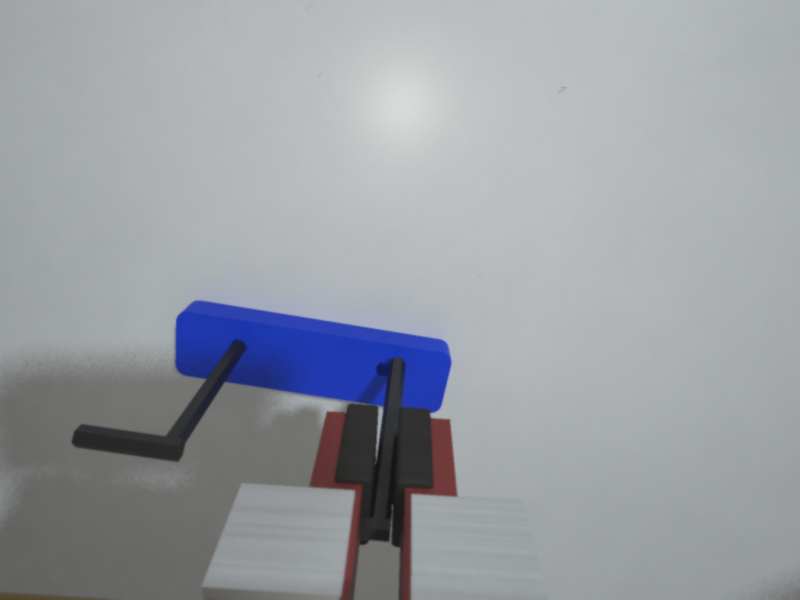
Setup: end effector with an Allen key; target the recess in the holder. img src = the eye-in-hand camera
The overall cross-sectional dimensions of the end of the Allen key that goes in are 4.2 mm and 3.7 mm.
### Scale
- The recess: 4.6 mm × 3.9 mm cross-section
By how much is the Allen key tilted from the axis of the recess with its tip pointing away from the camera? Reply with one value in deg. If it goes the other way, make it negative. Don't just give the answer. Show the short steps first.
Tip at x=397, y=362
30 mm back along its center line: x=387, y=454
If it were straight, that would be at x=396, y=432
The difference has a component of 24.4 px farther from the camera
At about 4.02 px/mm, that's 24.4 / 4.02 = 6.1 mm
Its back end leans asin(6.1 / 30) = 12° that way, so its tip points closer to the camera
So: -12
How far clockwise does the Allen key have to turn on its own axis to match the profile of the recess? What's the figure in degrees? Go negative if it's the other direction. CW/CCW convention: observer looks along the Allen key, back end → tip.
6
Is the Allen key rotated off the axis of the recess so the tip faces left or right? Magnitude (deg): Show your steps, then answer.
Tip at x=397, y=362
30 mm back along its center line: x=387, y=454
If it were straight, that would be at x=396, y=432
The difference has a component of 7.9 px left
At about 4.85 px/mm, that's 7.9 / 4.85 = 1.6 mm
Its back end leans asin(1.6 / 30) = 3° that way, so its tip points right
So: right, 3°
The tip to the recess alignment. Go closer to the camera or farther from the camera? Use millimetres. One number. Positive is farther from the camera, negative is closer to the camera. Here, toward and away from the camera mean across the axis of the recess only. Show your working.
Tip at x=397, y=362, recess at x=383, y=369
Gap along the axis ≈ 2.9 mm
Pushed straight in, it lands at x=397, y=357
Its miss has a component of 13.2 px closer to the camera
Scale that way ≈ 3.34 px/mm
Offset = 13.2 / 3.34 = 4.0 mm
So: 4.0
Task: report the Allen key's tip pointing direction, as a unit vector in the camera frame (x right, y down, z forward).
[0.07, -0.54, 0.84]
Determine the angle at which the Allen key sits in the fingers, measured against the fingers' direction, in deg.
6°
